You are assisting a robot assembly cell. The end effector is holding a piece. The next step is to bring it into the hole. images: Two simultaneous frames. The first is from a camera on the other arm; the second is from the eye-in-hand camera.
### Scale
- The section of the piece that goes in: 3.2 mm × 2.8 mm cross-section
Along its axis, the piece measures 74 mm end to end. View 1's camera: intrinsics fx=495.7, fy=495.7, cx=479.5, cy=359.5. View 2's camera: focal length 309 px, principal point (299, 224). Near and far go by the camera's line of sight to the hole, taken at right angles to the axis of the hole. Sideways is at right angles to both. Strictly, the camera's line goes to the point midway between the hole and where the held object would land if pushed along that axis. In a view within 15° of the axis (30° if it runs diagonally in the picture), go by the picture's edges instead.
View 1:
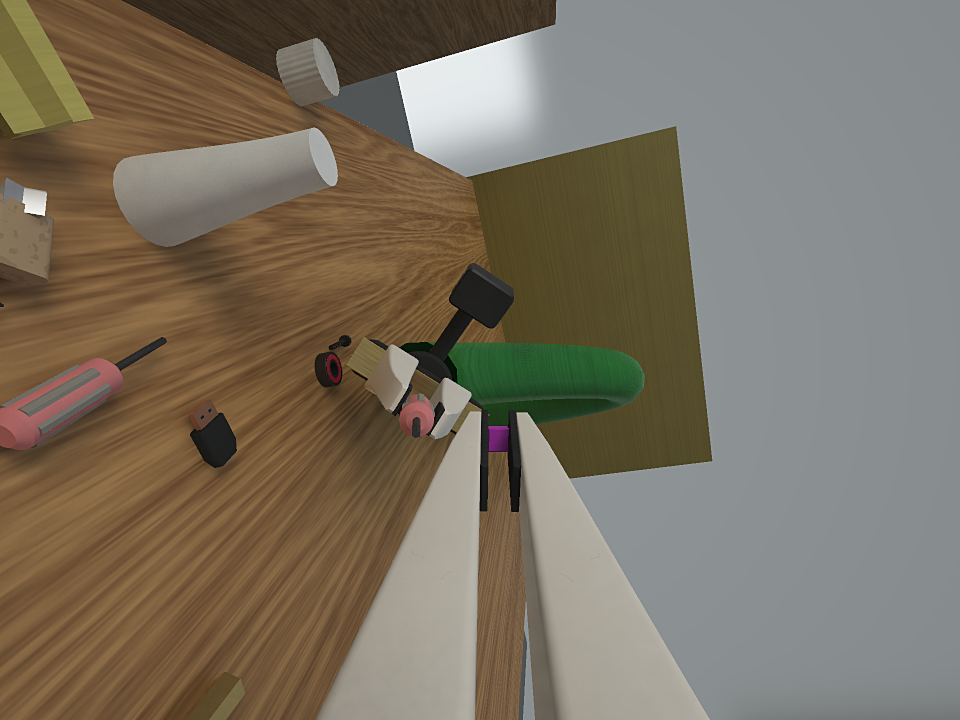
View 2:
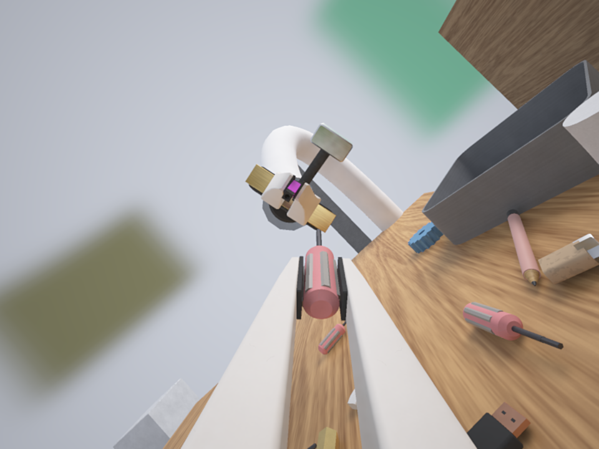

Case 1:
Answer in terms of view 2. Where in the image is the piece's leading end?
(318, 231)
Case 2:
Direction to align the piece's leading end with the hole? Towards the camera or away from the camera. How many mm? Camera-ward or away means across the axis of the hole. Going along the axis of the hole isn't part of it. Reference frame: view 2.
3 mm towards
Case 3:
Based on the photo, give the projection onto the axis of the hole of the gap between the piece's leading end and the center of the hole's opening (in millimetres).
16
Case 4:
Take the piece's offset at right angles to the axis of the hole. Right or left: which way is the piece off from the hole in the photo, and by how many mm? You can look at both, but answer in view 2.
Right, 28 mm
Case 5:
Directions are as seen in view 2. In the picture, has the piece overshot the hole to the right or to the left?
It has overshot to the right.
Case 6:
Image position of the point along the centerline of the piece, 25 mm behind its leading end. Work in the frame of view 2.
(319, 250)
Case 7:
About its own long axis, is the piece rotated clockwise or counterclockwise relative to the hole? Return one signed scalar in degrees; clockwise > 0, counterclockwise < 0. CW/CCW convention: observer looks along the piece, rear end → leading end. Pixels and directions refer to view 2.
-8
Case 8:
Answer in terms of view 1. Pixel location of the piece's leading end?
(416, 433)
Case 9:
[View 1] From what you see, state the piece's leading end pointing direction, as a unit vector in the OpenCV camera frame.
[0.12, 0.03, -0.99]
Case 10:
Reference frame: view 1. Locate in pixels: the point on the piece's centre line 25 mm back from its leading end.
(416, 423)
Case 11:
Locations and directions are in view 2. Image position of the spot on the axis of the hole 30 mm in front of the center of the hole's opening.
(273, 214)
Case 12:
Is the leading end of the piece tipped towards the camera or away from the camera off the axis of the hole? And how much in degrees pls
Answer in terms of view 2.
6° away
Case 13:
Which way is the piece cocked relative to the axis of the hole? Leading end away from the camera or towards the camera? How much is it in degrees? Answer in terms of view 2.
6° away
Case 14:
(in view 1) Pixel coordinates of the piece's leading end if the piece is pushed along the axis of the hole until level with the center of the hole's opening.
(409, 436)
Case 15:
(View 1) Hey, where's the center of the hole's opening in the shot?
(496, 435)
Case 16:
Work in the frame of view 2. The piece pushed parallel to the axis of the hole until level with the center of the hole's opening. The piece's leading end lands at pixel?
(322, 220)
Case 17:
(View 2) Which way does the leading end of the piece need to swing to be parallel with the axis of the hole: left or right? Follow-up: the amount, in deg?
8° right
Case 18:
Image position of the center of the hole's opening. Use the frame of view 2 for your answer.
(287, 196)
